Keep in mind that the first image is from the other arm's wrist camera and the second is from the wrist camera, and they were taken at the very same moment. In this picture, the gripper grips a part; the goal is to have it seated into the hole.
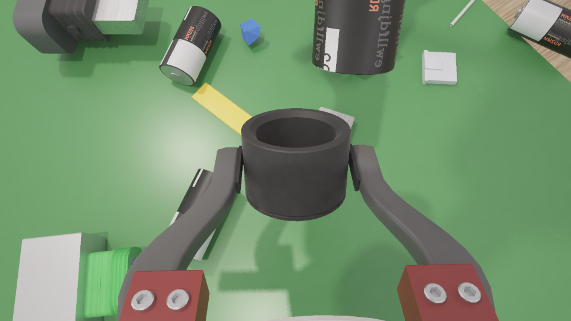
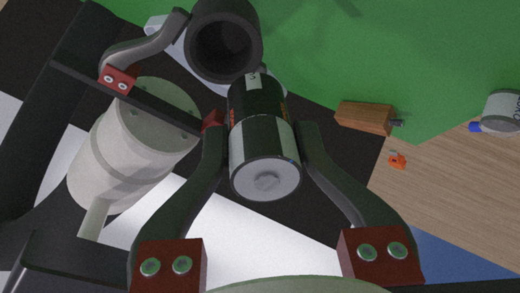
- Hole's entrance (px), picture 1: (295, 127)
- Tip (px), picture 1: (352, 64)
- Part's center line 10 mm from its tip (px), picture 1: (356, 32)
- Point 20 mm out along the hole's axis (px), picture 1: (295, 69)
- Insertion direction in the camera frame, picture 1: [0.01, 0.88, 0.48]
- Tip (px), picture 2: (255, 96)
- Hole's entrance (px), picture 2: (223, 51)
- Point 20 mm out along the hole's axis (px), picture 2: (223, 73)
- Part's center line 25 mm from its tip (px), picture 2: (260, 133)
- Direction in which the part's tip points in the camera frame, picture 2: [-0.09, -0.70, 0.71]
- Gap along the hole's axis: 21.6 mm
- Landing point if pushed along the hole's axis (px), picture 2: (252, 71)
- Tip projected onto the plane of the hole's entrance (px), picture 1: (347, 126)

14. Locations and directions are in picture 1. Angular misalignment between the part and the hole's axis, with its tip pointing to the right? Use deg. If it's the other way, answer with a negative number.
-2

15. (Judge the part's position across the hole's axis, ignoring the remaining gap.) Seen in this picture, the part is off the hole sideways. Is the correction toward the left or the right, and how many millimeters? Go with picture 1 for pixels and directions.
Toward the left, 18.0 mm

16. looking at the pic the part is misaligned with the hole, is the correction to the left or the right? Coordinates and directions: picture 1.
to the left

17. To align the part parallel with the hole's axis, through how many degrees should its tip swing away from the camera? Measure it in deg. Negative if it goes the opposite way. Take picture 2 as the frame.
1

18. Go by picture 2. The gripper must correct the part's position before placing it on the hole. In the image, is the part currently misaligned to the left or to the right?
To the right

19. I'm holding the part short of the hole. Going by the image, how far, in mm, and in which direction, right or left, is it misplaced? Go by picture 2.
14.0 mm, right
